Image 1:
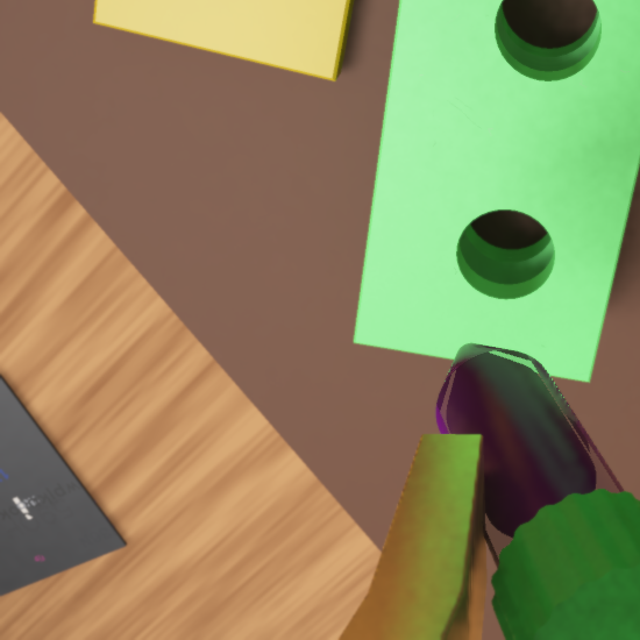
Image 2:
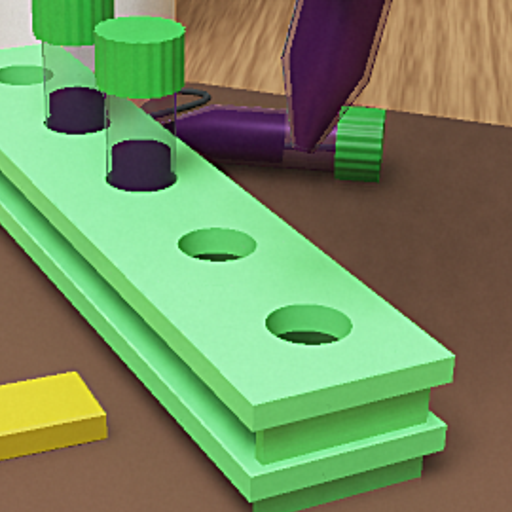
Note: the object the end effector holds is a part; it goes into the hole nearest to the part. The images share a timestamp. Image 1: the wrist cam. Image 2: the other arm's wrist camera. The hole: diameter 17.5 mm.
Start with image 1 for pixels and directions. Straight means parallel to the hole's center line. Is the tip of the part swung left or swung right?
It's swung left.
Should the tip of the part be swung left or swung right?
It should be swung right.
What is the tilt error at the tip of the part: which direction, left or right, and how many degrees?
Left, 18°
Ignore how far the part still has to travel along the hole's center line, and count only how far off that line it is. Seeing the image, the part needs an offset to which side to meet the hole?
The right
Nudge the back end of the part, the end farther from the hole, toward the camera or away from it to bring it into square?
Away from it
